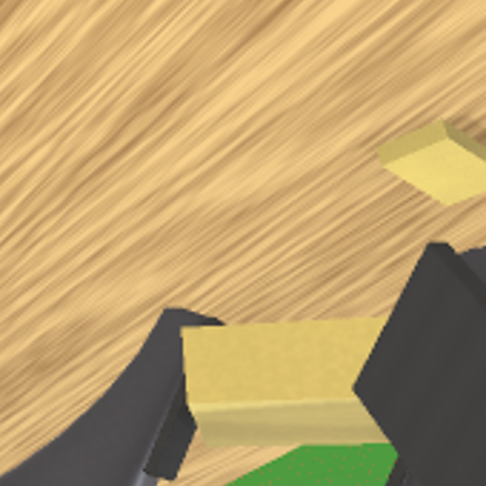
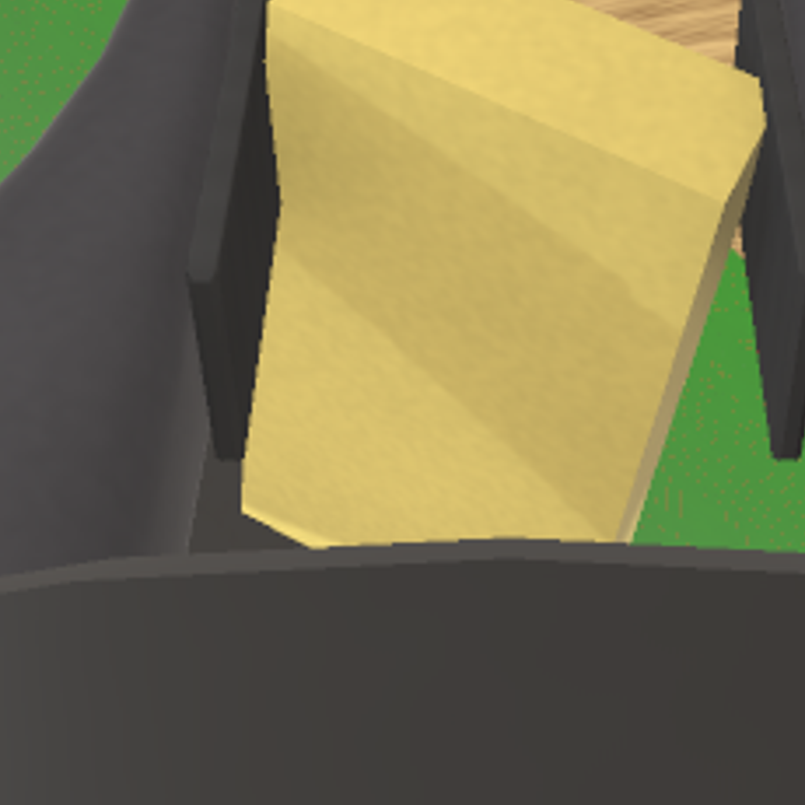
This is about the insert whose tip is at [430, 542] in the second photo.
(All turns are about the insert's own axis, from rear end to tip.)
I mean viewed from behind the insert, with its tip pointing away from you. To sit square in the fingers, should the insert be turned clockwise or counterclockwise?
counterclockwise
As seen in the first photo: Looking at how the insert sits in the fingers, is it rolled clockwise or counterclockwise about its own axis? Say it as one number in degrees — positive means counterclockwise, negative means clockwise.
25
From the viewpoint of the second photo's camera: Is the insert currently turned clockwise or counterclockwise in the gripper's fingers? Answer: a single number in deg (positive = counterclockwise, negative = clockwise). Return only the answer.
-25
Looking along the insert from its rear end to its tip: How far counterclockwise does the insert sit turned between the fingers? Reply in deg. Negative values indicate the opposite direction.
-25
